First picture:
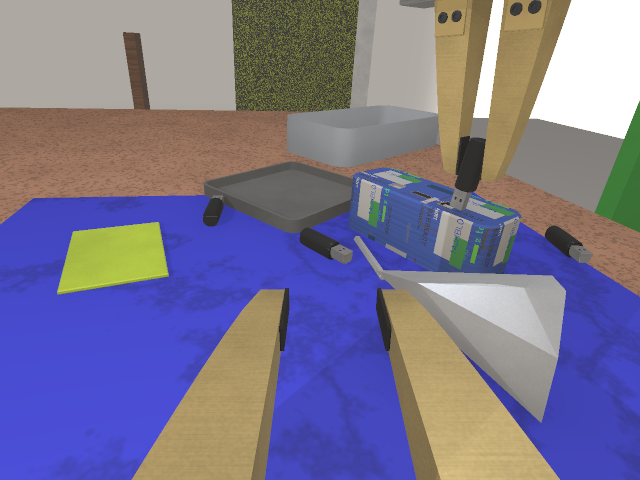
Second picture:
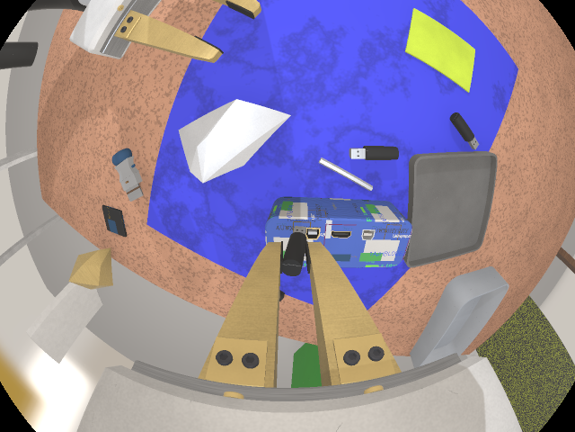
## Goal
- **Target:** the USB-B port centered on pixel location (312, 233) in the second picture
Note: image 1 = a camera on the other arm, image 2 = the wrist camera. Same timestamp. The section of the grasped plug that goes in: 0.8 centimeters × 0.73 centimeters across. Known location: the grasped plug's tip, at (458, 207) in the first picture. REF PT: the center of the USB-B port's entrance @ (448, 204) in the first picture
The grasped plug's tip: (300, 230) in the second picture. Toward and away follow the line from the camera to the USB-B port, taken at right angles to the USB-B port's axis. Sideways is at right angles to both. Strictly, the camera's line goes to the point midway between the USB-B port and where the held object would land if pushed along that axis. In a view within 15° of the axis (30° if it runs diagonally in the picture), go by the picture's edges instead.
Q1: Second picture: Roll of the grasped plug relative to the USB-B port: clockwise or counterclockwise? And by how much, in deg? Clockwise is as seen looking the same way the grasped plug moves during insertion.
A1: 0°

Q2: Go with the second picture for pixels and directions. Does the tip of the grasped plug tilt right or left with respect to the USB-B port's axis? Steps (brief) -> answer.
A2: Tip at (300, 230)
30 mm back along its center line: (294, 256)
If it were straight, that would be at (299, 256)
The difference has a component of 5.1 px left
At about 1.74 px/mm, that's 5.1 / 1.74 = 2.9 mm
Its tail end leans asin(2.9 / 30) = 6° that way, so its tip points right
So: Right

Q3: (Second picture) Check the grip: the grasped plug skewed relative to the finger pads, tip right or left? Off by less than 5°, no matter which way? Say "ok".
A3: Right

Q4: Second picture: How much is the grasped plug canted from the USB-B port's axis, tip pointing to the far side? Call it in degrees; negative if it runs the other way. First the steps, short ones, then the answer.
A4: If it were straight, the grasped plug would be seen about 29° from end-on
It's seen about 31° from end-on
Its tail end leans 31 - 29 = 2° to the far side, so its tip points to the near side
So: -2

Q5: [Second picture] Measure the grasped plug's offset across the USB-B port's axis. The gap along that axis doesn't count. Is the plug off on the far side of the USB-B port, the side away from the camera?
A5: No
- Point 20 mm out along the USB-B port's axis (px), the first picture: (455, 173)
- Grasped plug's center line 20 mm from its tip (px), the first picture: (469, 175)
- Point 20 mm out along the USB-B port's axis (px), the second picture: (313, 249)
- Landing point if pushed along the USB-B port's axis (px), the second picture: (300, 229)
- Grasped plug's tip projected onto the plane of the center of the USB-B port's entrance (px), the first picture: (457, 210)
